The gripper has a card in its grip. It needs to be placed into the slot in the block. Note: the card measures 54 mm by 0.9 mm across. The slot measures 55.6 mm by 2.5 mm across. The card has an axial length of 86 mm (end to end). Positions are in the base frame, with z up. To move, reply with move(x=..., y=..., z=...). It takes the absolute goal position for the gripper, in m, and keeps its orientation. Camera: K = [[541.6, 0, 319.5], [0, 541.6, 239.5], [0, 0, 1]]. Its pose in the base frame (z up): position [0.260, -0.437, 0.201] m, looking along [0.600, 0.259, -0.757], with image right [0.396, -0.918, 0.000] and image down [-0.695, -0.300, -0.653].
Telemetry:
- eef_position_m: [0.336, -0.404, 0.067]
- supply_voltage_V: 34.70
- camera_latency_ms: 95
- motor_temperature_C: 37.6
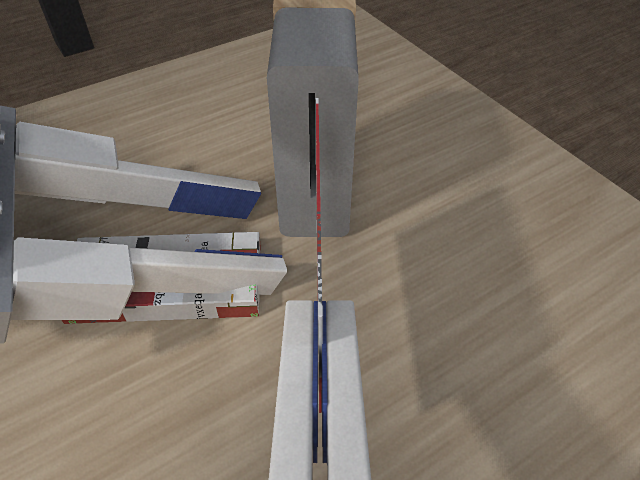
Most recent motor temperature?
37.6 C

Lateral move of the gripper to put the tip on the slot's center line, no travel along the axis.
move(x=0.335, y=-0.402, z=0.054)
